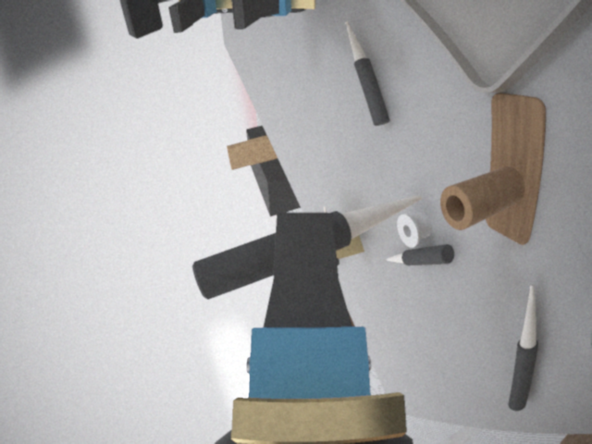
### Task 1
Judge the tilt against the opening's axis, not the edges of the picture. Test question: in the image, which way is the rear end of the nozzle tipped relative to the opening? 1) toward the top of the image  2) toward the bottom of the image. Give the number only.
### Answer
2
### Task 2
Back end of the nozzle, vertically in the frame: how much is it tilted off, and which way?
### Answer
3°, down
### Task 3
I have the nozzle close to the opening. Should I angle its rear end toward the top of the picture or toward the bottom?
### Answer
Top
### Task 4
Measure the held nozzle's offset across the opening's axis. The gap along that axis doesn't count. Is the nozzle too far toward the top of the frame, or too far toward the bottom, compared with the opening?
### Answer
Too far toward the top
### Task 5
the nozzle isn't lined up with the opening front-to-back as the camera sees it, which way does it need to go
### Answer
forward, toward the camera
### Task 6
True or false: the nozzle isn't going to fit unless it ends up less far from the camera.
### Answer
True
